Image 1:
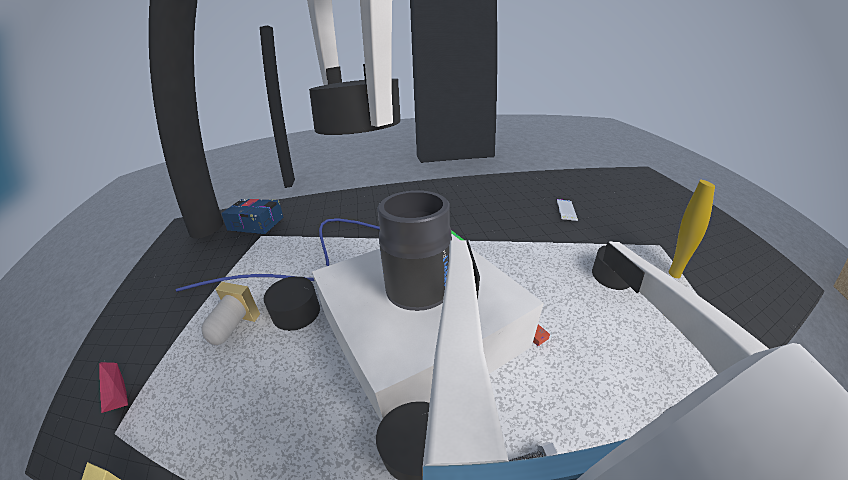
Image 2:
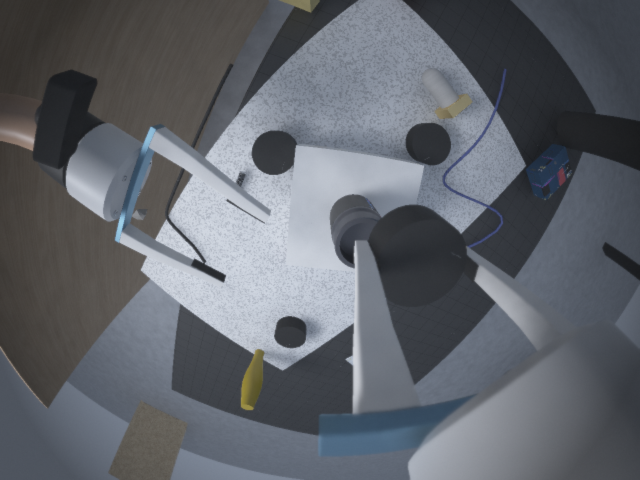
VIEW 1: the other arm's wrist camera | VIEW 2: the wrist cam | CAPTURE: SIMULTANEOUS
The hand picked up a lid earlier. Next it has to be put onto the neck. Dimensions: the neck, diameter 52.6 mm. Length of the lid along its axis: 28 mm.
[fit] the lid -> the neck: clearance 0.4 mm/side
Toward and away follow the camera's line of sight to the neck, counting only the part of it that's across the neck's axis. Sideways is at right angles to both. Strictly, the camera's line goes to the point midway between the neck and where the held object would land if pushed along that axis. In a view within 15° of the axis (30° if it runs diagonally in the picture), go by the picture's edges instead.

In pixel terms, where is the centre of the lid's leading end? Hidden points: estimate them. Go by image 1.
(357, 124)
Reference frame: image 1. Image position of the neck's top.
(413, 204)
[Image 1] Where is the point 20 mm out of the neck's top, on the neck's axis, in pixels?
(412, 178)
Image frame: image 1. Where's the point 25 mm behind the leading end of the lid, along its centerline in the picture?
(354, 87)
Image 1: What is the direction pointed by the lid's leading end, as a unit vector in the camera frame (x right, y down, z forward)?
[0.04, 0.85, 0.53]
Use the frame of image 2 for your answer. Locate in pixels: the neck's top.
(363, 244)
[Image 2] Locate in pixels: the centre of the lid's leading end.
(408, 246)
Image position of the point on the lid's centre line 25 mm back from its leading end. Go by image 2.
(422, 264)
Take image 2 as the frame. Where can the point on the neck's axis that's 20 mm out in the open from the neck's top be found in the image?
(366, 255)
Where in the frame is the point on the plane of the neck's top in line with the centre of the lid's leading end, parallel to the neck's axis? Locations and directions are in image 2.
(386, 216)
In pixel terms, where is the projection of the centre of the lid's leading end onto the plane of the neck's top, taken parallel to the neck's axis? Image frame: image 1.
(367, 206)
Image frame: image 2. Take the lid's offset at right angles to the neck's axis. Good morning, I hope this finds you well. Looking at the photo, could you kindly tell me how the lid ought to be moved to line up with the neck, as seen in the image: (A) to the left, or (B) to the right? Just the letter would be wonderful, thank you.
A
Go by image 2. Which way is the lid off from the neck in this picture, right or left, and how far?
Right, 31.0 mm
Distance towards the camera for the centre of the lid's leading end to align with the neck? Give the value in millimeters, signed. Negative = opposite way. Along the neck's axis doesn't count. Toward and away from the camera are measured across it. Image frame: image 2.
-14.0
